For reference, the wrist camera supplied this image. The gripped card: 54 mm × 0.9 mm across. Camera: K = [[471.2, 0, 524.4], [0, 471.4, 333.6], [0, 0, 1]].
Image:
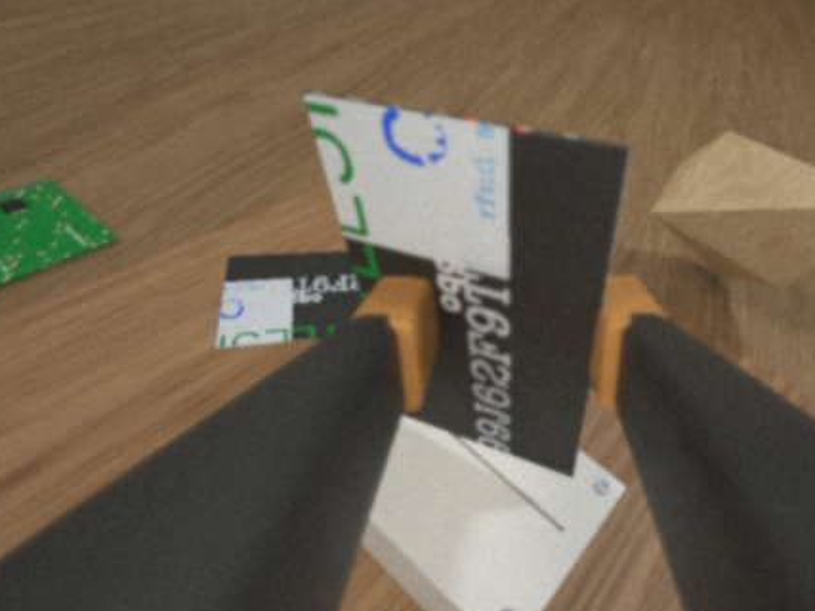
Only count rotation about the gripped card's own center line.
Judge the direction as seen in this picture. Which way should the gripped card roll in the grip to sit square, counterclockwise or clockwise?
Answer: counterclockwise
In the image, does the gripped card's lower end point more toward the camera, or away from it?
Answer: away
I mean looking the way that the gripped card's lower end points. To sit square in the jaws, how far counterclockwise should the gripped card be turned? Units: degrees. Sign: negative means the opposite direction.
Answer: 23.5
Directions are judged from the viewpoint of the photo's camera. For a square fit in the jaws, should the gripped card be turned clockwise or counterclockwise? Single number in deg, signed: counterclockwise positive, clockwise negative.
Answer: 23.5
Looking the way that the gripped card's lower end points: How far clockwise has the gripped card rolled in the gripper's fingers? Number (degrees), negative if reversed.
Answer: 23.5
